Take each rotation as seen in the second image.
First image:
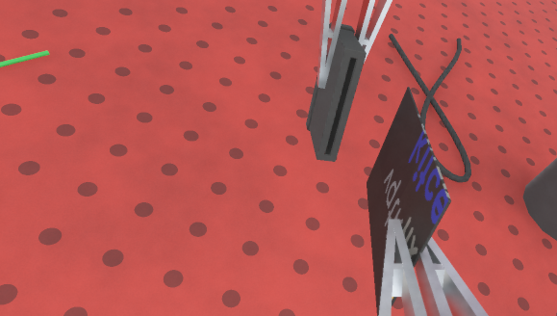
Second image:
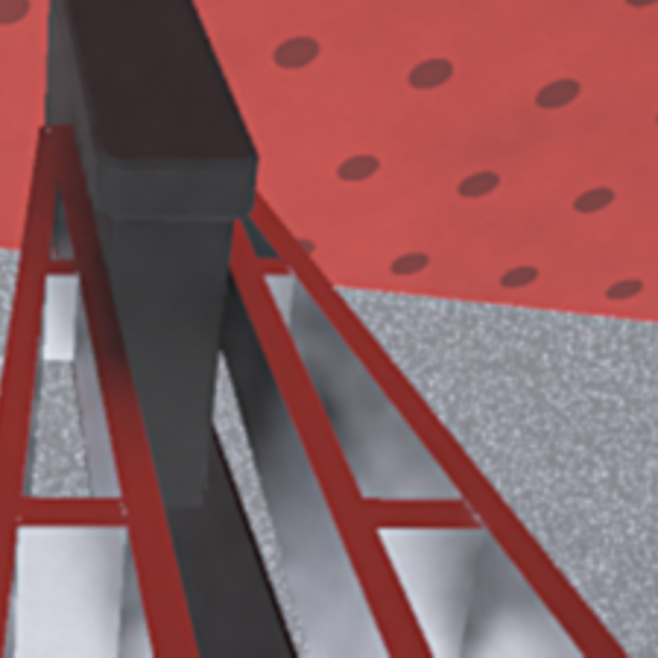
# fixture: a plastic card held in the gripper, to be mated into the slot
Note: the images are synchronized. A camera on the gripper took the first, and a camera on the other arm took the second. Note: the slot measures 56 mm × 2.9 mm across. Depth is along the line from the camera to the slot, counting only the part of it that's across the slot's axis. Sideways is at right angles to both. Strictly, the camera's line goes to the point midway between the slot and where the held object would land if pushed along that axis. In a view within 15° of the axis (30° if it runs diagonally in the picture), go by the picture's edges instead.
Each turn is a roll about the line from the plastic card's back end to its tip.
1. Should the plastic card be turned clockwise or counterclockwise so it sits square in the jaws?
clockwise
